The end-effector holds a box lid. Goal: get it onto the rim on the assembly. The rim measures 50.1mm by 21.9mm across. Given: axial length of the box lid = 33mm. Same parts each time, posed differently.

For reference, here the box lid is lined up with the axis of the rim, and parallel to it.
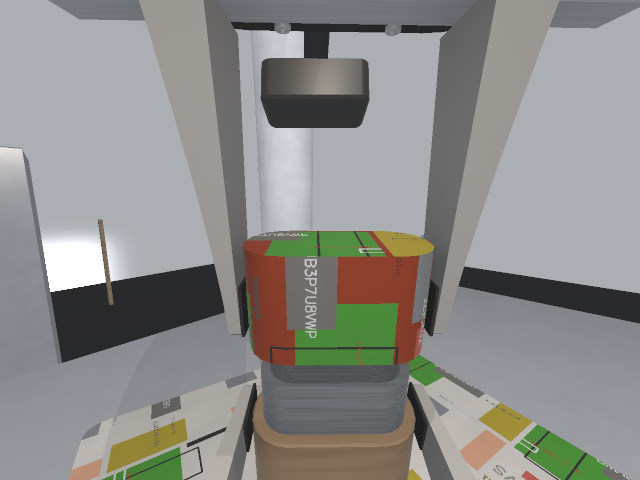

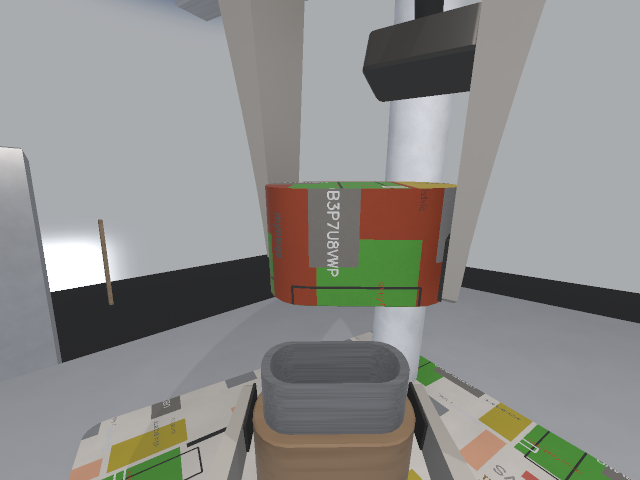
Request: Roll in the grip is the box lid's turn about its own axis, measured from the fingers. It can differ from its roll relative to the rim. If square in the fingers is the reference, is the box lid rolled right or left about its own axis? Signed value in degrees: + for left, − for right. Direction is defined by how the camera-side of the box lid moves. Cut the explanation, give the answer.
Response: -29.9
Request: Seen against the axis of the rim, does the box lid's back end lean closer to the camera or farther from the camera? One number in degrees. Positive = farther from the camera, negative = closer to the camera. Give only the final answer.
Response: -0.1
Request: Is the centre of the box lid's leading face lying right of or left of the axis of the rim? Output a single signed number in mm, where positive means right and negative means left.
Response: 6.1
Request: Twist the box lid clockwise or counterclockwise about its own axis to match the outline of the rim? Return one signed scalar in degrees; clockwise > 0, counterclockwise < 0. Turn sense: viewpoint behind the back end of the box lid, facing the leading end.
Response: -2.5
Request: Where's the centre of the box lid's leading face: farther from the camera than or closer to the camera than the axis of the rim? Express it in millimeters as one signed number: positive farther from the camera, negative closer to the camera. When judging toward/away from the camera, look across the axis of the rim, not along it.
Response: 4.5
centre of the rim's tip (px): (334, 361)
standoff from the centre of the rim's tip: 26.5 mm

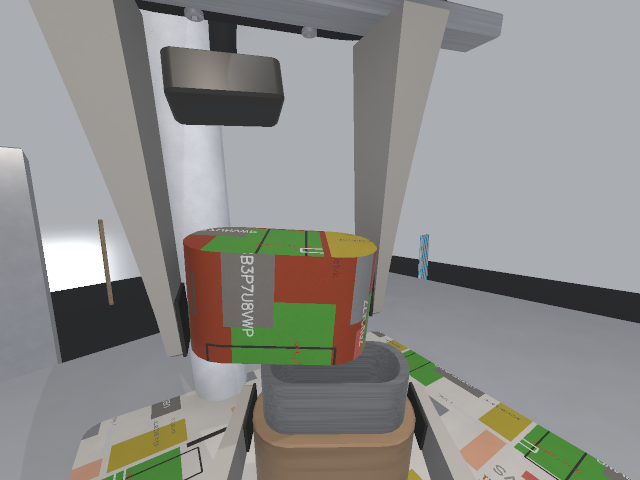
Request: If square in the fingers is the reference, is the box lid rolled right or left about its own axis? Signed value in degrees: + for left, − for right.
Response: 16.8
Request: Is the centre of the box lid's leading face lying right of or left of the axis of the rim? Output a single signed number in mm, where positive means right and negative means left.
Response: -18.1
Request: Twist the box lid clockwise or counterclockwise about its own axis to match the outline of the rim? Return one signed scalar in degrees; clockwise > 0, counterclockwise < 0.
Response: 1.9
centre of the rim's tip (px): (334, 361)
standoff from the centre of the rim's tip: 10.4 mm

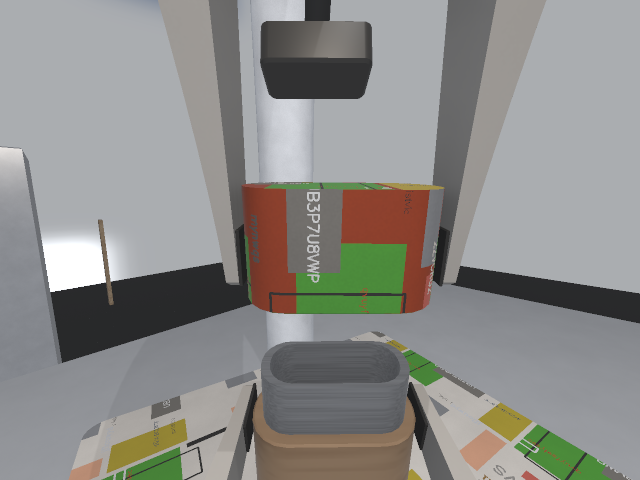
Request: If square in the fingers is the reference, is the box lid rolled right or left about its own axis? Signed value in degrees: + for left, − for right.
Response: 0.0
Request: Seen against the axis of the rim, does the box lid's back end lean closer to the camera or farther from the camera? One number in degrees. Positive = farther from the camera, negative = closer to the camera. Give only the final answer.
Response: 0.3
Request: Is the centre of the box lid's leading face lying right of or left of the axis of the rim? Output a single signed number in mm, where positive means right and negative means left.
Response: 0.6
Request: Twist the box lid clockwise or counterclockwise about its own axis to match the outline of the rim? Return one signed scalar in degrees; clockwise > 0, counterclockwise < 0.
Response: 0.0
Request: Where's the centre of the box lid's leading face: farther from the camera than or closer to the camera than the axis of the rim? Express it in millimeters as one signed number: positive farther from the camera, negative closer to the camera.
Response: -0.2
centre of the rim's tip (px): (334, 361)
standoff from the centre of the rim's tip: 26.5 mm

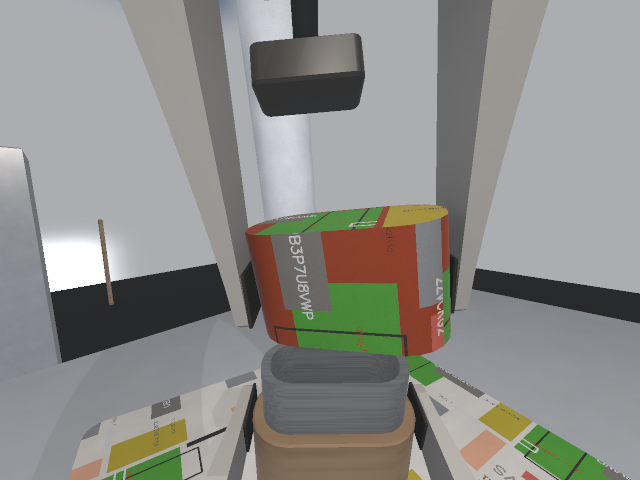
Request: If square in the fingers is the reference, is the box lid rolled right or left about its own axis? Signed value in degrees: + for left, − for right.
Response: 18.8
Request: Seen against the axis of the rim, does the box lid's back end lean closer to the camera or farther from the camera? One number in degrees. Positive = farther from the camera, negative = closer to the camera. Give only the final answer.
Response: 0.0
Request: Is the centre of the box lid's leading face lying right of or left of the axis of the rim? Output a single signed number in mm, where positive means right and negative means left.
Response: 5.1
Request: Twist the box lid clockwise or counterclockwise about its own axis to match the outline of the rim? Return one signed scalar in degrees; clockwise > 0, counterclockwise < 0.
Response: -18.8
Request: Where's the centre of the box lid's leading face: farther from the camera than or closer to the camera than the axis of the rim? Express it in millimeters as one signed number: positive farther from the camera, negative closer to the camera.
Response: -3.7
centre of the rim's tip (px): (334, 361)
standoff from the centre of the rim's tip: 18.0 mm

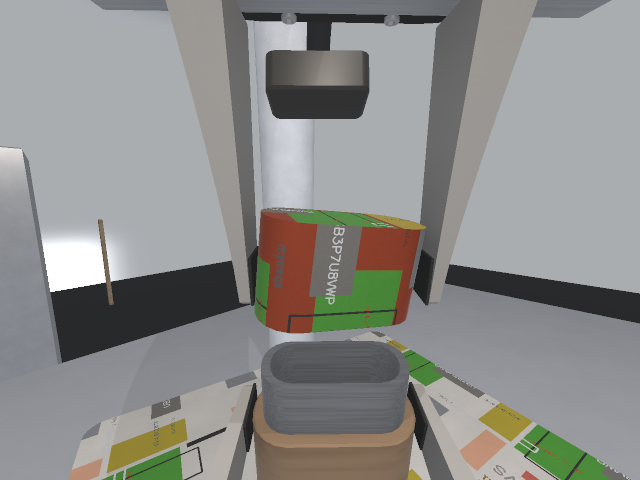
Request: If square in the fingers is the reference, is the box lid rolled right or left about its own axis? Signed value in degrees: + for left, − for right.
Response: -17.2
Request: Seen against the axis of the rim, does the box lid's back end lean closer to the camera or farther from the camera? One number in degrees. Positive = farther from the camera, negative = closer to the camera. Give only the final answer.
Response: 2.4
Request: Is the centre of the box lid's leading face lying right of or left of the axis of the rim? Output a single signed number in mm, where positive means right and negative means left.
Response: -0.9
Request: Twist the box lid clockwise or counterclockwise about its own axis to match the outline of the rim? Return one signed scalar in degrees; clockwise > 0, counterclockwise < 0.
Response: 17.1
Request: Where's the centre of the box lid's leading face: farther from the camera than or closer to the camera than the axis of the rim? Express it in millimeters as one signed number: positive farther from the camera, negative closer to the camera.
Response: 8.3
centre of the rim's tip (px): (334, 361)
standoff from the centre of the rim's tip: 15.5 mm

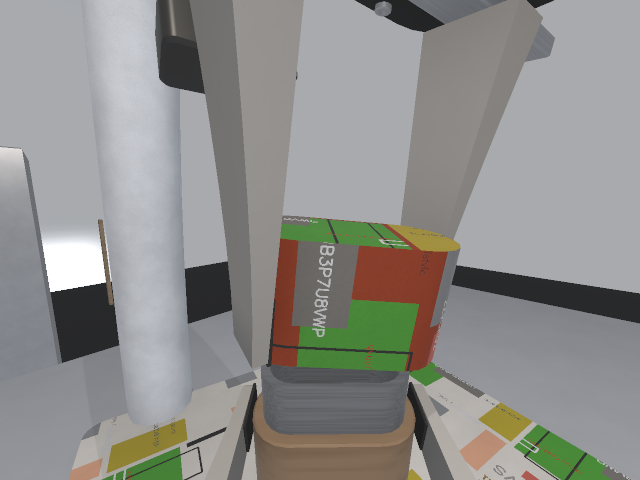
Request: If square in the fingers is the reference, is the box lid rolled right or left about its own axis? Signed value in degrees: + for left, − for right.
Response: 30.4
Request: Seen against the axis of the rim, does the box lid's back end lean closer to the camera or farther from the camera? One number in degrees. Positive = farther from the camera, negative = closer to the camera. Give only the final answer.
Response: 0.4
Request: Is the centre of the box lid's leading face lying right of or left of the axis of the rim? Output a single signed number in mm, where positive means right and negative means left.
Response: 1.1
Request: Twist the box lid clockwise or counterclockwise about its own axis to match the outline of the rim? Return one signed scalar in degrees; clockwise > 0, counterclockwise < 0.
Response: 2.1
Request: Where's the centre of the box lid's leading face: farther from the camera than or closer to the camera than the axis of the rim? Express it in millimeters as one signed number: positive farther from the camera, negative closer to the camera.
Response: -7.4
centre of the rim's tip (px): (334, 361)
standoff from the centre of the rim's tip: 15.2 mm

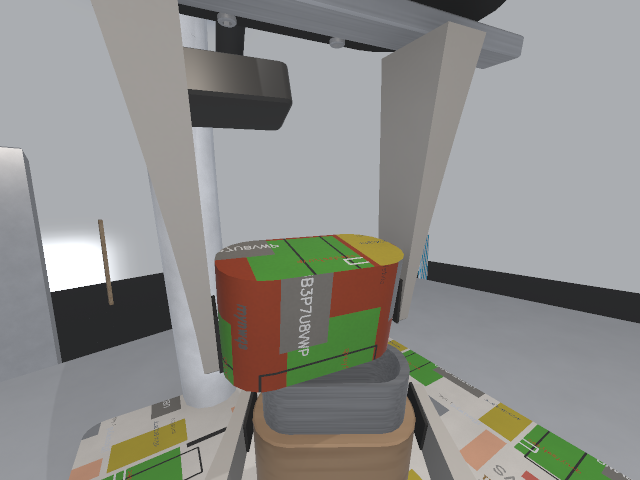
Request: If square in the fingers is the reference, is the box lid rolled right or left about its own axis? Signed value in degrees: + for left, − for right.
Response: 0.1
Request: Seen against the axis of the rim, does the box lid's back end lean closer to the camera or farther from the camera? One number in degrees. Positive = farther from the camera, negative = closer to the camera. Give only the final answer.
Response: -3.3
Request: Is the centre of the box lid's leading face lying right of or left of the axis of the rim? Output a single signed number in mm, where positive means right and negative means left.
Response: -8.4
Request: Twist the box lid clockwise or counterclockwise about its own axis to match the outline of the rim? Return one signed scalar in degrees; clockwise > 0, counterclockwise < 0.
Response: 23.0
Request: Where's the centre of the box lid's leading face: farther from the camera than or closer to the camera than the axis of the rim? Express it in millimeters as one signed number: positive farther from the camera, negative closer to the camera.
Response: -1.3
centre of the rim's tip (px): (334, 361)
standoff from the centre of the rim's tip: 7.7 mm
